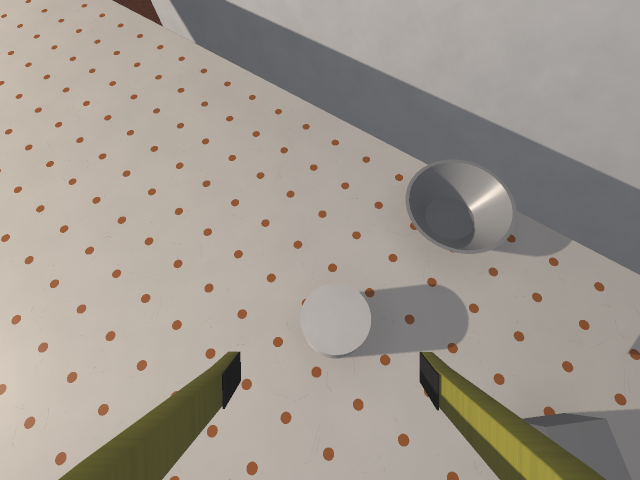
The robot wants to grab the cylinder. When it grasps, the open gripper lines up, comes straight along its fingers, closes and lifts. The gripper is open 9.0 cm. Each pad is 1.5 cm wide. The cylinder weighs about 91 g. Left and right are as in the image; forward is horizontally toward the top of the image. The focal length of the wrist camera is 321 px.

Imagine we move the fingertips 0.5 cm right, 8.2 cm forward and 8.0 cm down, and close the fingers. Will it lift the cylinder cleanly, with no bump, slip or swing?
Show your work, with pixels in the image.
Open fingertips: (280, 265) and (388, 265)
Their height above the table: 4.7 cm
Way in: clear.
Between the pads: nothing. They close 0.8 cm to the side of it.
Answer: No.

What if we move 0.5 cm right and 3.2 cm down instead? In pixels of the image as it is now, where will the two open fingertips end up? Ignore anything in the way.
(262, 368) and (414, 369)

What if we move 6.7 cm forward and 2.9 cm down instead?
(261, 261) and (395, 261)
